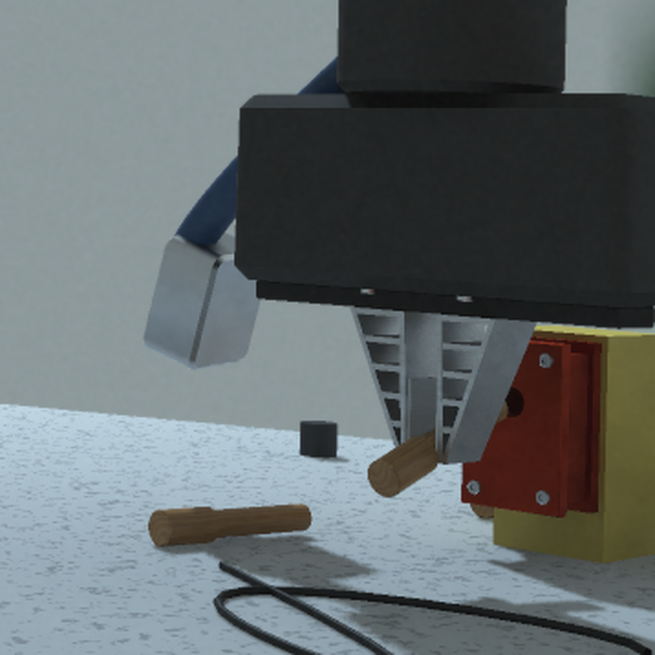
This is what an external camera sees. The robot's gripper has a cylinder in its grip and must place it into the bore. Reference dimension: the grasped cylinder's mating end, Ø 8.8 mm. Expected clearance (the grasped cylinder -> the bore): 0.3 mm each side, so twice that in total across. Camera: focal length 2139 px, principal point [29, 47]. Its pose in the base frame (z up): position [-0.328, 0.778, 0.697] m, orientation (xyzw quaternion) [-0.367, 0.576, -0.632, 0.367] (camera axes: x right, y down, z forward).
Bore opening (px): [511, 402]
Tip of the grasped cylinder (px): [495, 406]
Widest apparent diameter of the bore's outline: 31 px
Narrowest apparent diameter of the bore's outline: 25 px
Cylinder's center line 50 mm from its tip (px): [404, 465]
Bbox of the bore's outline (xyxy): [498, 387, 524, 417]
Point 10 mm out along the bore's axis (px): [493, 403]
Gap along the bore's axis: 18.2 mm
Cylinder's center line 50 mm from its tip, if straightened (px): [398, 413]
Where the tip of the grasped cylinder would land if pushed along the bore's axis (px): [527, 404]
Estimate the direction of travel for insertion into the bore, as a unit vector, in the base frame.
[0.29, -0.96, 0.00]
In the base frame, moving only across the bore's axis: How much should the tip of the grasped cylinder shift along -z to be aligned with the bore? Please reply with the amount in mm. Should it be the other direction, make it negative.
-0.1
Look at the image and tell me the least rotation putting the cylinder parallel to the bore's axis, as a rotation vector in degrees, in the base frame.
[17, 5, -1]
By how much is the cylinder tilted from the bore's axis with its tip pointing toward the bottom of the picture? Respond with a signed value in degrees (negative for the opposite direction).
-17
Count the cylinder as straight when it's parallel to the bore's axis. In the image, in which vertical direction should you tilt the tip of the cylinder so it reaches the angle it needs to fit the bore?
Down
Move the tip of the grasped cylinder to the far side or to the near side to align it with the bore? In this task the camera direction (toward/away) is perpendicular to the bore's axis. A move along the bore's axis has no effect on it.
Far side
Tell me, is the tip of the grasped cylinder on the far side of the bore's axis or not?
No
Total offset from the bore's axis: 6.0 mm
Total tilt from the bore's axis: 17°
